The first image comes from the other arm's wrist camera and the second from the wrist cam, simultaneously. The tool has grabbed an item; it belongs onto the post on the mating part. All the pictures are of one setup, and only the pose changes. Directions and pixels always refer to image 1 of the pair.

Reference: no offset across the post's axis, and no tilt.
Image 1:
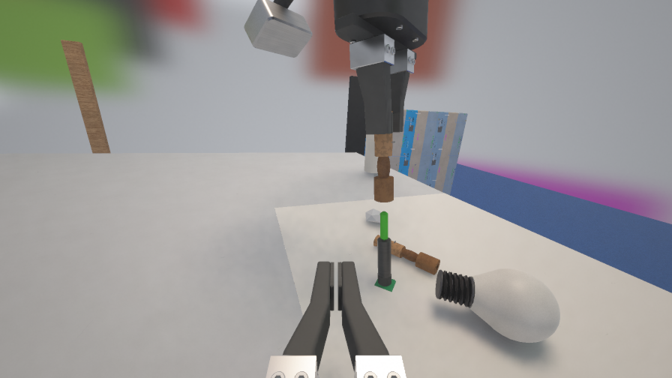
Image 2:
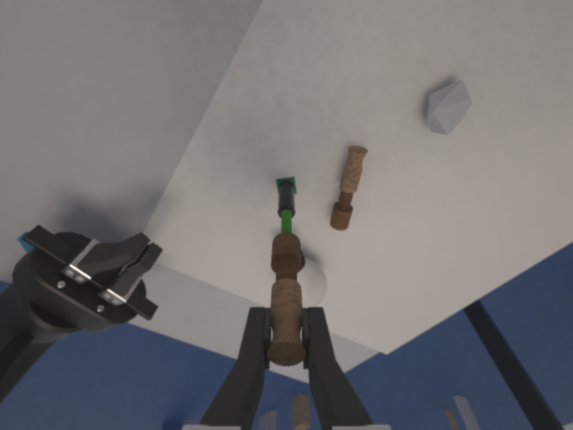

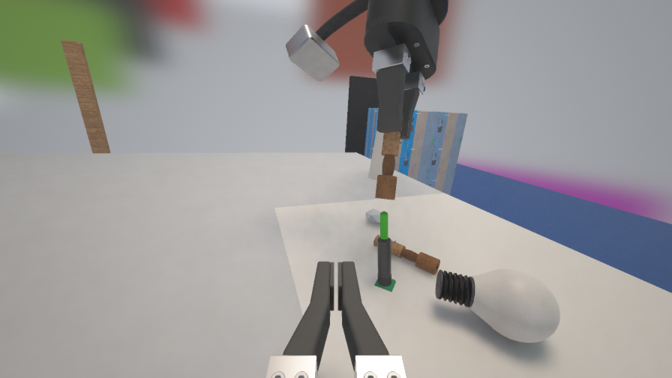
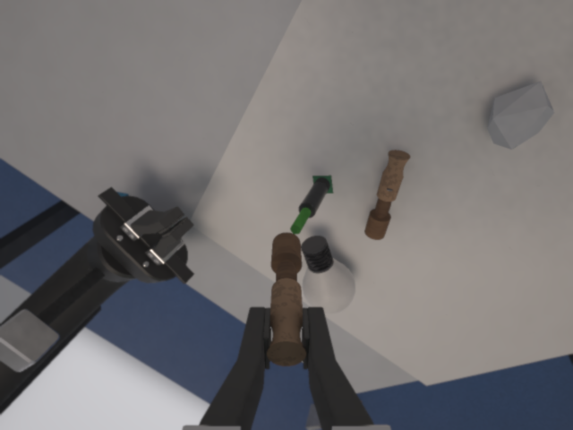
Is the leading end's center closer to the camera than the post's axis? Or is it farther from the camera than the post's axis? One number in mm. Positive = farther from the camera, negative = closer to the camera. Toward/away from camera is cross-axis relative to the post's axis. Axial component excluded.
-1.4
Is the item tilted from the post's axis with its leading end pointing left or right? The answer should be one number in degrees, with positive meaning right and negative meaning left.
-6.7
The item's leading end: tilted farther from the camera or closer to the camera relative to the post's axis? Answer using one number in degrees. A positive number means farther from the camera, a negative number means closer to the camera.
-18.8
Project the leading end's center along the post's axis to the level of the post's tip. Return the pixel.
(384, 212)

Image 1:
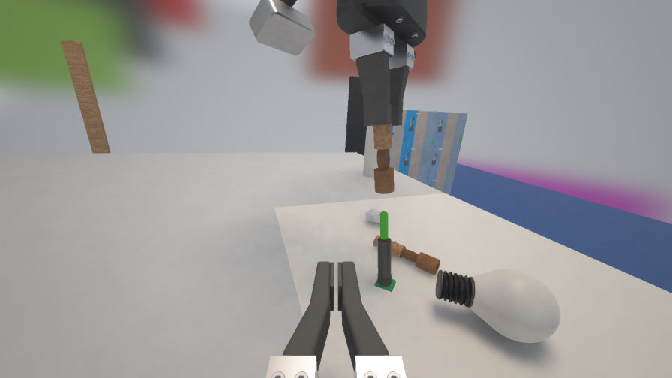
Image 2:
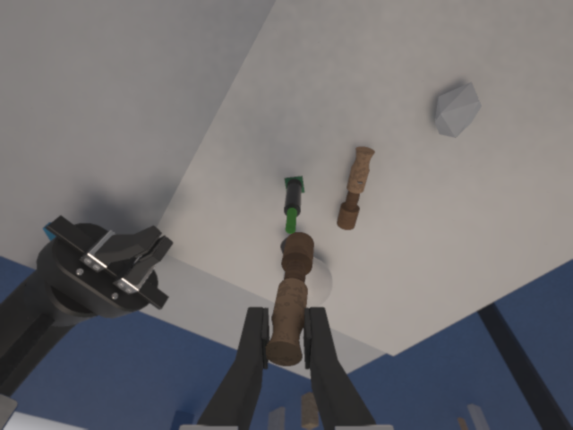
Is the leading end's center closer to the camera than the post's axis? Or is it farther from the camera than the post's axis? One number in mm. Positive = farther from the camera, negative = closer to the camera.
+7.6
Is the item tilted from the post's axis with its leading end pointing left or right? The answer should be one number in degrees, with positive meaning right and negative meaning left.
+1.3
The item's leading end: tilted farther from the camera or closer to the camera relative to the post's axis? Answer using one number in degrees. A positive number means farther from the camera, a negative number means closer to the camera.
+3.6
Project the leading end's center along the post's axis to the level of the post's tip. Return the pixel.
(384, 209)
